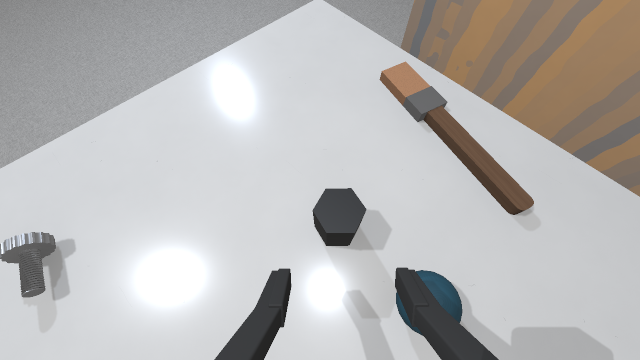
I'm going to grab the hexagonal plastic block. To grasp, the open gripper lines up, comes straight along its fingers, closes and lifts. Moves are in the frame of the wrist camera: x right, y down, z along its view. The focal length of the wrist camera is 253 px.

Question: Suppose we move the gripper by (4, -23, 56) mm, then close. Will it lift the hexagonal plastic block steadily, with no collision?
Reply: Yes.

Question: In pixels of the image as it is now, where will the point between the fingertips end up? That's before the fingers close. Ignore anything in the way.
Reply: (340, 219)

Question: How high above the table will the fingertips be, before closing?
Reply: 26 mm

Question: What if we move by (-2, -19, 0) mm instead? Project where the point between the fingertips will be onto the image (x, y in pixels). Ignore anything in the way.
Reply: (339, 242)
